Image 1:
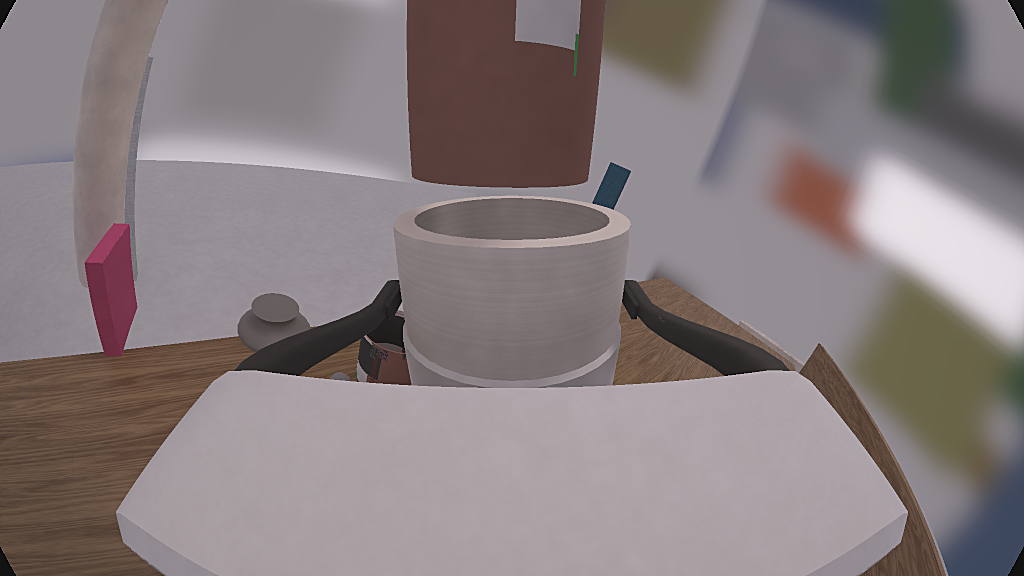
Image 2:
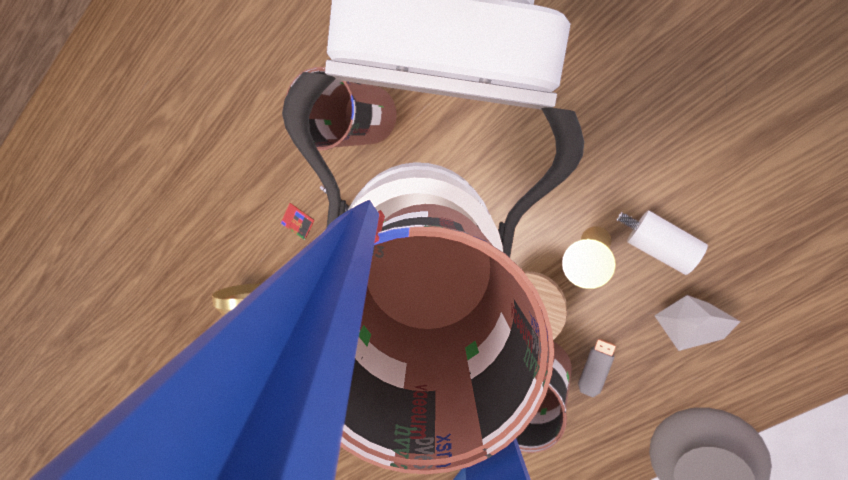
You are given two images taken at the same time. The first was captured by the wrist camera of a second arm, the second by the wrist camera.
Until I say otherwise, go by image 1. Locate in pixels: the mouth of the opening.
[511, 213]
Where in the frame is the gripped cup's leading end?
[500, 172]
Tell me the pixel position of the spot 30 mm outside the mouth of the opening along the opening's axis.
[511, 117]
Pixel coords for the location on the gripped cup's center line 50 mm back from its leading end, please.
[505, 10]
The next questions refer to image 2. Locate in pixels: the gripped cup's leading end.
[427, 268]
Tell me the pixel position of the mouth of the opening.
[417, 263]
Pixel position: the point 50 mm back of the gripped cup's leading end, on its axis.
[424, 307]
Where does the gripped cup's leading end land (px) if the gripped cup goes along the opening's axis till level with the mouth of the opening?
[426, 259]
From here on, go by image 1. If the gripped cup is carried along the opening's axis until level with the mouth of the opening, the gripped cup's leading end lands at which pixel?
[500, 214]
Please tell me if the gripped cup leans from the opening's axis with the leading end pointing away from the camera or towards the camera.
Away
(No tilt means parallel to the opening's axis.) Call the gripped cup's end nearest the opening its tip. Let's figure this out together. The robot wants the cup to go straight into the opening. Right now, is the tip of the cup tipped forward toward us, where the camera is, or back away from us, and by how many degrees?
Back away from us, 2 degrees.
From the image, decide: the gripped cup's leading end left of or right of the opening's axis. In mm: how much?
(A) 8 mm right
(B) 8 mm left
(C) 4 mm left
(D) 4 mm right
C
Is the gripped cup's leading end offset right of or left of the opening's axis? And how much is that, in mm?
Left, 4 mm
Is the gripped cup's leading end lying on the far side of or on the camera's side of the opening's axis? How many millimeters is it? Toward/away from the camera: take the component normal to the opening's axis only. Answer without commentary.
Camera's side, 2 mm
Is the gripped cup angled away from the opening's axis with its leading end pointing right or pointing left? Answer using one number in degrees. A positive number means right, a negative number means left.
-2
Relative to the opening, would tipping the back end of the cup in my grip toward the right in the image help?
No
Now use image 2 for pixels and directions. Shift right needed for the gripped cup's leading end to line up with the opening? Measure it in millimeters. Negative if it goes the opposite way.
-4
